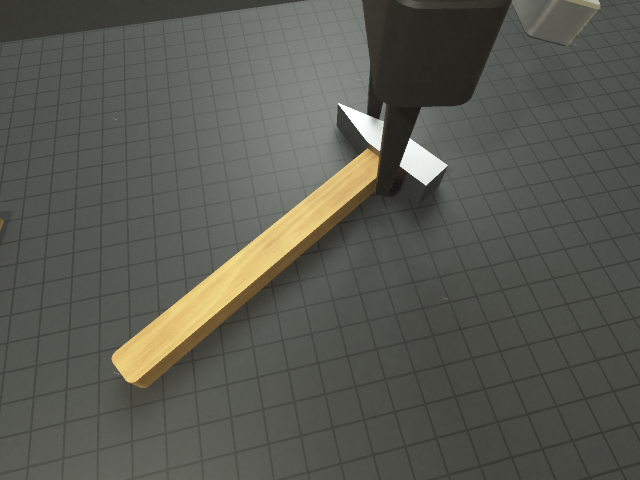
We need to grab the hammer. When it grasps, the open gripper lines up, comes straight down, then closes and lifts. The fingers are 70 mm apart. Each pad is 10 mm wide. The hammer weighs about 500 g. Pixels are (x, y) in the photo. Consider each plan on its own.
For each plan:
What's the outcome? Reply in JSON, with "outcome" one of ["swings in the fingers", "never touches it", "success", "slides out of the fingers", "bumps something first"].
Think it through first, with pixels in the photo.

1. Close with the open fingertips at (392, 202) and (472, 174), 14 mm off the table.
Way in: clear.
The fingers overlap it by 12 mm from their tips.
They meet a corner or a slope.
That's too steep for friction to hold.
Answer: {"outcome": "slides out of the fingers"}

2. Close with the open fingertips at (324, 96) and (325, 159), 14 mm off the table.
Way in: clear.
Between the pads: nothing. They close 6 mm to the side of it.
Answer: {"outcome": "never touches it"}
